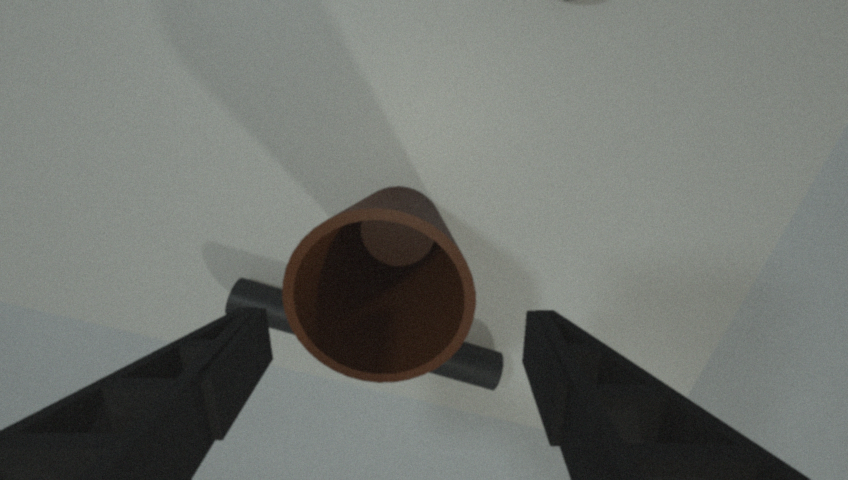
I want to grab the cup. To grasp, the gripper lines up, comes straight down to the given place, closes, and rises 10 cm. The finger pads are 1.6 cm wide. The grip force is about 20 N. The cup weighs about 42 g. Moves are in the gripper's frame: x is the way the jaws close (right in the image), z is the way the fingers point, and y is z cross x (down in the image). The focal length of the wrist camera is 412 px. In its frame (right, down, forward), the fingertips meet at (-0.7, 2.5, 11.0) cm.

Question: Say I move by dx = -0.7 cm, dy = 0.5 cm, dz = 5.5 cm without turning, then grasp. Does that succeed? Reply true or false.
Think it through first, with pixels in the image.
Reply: Open fingertips: (306, 270) and (477, 271)
Their height above the table: 4.2 cm
Way in: clear.
The fingers overlap it by 3.4 cm from their tips.
Width at the pads: 5.9 cm
Once gripped, the pads press on it about 5° from head-on.
Weight: about 42 g
Center of mass: (391, 256), 0.4 cm horizontally from the middle of where it's gripped
The pads can hold that.
Answer: true

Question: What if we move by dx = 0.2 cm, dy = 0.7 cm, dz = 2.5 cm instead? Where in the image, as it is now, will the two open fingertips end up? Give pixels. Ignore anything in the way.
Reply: (306, 312) and (511, 314)

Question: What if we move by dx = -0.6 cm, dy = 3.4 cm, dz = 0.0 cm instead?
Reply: (264, 433) and (494, 437)

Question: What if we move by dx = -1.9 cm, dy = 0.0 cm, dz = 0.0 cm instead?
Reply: (202, 332) and (453, 335)
